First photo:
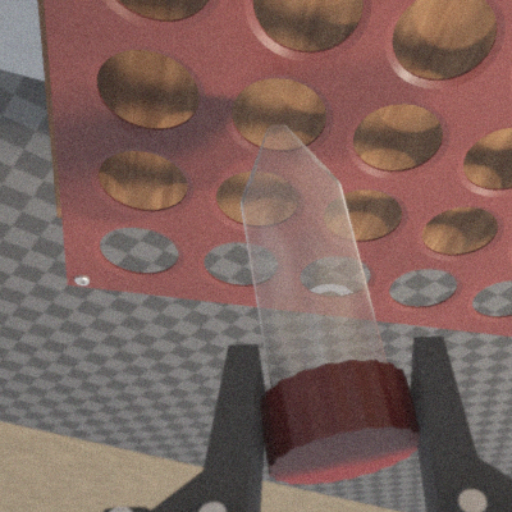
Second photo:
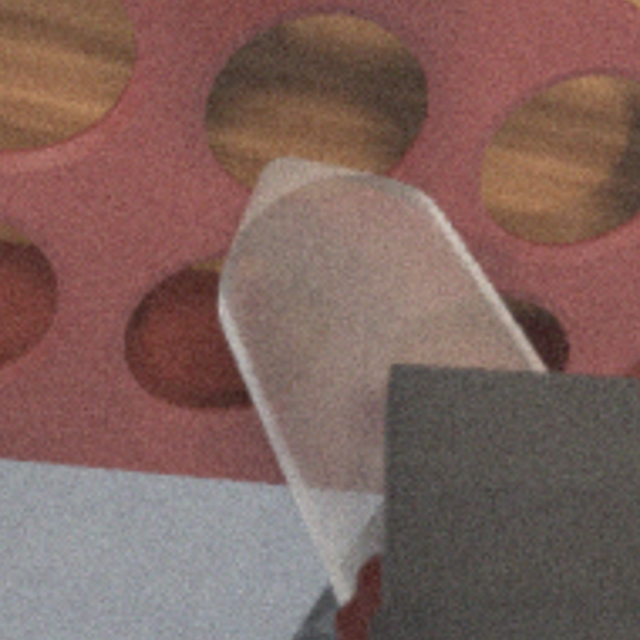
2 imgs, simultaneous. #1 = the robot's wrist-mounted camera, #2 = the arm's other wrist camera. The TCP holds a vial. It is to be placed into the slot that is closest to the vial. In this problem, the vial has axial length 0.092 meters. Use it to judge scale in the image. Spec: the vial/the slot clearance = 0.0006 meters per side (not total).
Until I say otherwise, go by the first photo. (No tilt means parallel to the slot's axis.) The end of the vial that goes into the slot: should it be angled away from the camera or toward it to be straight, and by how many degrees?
Away from the camera, 3.0°
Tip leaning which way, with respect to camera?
Toward the camera.
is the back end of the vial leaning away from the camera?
yes
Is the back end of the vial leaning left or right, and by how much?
Right, 9.5°
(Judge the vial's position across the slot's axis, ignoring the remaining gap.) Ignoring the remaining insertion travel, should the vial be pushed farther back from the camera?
Yes.
